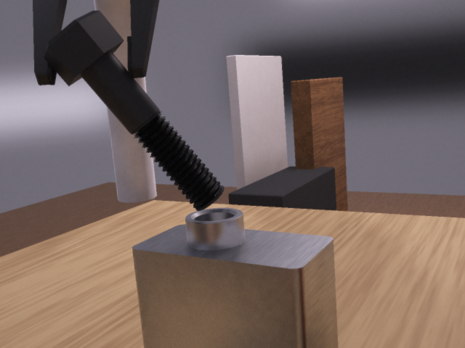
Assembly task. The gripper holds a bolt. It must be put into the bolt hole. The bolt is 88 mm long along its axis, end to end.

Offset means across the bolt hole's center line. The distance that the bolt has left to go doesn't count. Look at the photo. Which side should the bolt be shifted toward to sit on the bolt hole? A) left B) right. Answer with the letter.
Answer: B
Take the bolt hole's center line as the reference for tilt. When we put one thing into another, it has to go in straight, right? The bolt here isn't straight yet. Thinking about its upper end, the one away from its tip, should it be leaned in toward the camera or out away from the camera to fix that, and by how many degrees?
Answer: Out away from the camera, 5.2 degrees.
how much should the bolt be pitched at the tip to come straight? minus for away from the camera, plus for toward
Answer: +5.2°
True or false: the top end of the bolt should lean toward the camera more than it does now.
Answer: False
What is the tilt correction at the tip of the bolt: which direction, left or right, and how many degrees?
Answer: Left, 33.7°
